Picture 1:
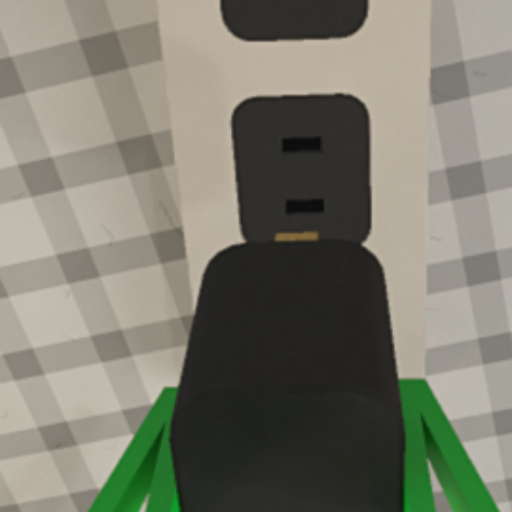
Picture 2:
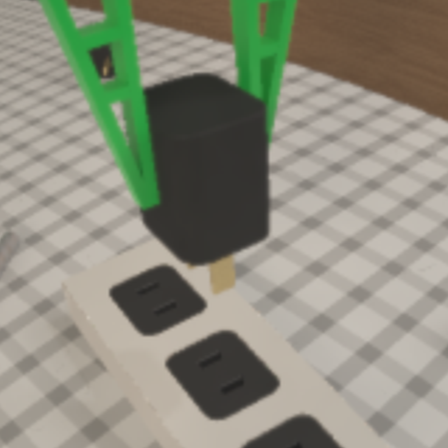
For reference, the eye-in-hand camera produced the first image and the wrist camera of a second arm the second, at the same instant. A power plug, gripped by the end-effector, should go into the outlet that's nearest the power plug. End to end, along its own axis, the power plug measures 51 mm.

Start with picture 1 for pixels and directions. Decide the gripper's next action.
It's lined up and straight, so push it straight in.
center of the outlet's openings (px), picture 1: (303, 176)
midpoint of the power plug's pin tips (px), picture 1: (298, 272)
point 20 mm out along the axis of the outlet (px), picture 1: (301, 221)
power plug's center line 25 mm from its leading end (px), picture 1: (295, 363)
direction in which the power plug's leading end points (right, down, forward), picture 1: [-0.01, -0.49, 0.87]
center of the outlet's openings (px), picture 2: (221, 372)
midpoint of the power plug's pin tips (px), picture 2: (210, 277)
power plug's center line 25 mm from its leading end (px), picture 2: (202, 198)
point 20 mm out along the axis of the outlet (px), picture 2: (216, 325)
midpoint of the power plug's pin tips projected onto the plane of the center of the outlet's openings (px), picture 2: (221, 372)
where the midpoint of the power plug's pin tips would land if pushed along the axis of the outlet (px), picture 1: (303, 178)
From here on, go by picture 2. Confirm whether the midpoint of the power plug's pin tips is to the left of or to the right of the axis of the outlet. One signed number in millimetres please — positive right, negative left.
0.1
